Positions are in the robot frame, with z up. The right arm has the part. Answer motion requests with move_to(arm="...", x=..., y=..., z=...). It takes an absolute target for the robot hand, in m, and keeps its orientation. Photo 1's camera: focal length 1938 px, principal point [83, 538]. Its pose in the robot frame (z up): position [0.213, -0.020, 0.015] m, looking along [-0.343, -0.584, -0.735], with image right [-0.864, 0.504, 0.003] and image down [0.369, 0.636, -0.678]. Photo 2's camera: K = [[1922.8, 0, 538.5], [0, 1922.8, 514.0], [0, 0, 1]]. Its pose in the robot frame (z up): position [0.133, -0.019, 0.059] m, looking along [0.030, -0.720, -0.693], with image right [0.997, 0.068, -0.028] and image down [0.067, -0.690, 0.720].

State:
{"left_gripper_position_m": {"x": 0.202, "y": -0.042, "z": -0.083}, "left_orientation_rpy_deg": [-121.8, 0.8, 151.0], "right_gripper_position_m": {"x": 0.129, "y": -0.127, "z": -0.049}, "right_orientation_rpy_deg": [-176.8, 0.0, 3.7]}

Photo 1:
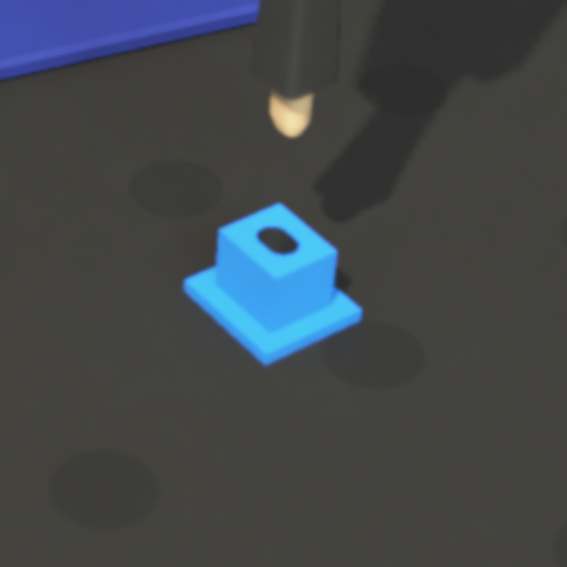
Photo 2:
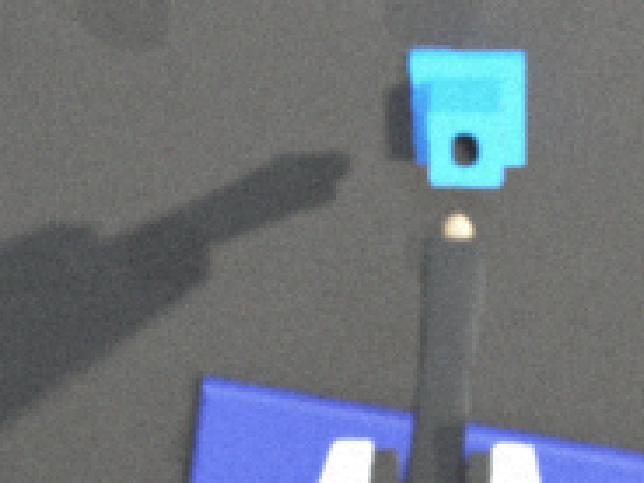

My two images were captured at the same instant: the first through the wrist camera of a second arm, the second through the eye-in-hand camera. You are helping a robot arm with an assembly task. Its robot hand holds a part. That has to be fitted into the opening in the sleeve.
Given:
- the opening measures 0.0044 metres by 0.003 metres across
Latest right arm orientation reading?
[-176.8, 0.0, 3.7]
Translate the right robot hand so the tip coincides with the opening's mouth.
move_to(arm="right", x=0.129, y=-0.127, z=-0.061)
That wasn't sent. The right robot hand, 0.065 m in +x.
move_to(arm="right", x=0.194, y=-0.127, z=-0.049)
